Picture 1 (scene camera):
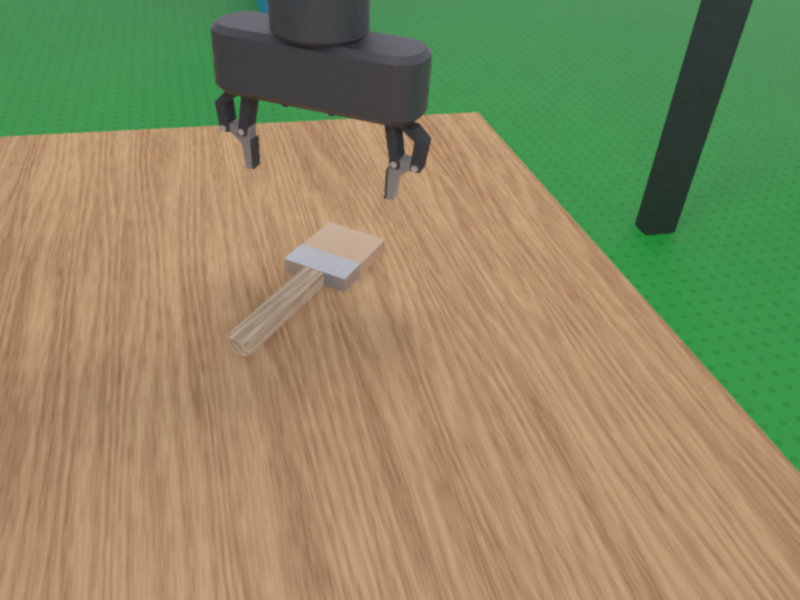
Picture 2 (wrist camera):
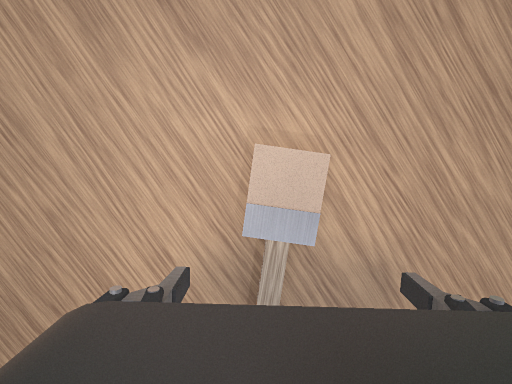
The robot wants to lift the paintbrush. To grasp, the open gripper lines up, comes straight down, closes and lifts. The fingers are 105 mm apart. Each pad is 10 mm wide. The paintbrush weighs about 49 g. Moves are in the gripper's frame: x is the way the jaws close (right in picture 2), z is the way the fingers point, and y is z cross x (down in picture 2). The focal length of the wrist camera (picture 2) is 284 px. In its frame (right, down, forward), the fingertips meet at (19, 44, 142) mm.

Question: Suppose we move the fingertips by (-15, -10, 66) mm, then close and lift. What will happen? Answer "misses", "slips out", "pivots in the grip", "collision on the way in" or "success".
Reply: misses

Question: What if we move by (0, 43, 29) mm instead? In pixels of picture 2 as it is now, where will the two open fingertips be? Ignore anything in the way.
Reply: (202, 321) and (371, 326)

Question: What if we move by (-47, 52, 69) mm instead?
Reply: (152, 299) and (288, 303)

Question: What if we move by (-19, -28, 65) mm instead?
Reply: (186, 199) and (333, 202)

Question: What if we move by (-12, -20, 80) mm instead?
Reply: (199, 205) and (336, 208)
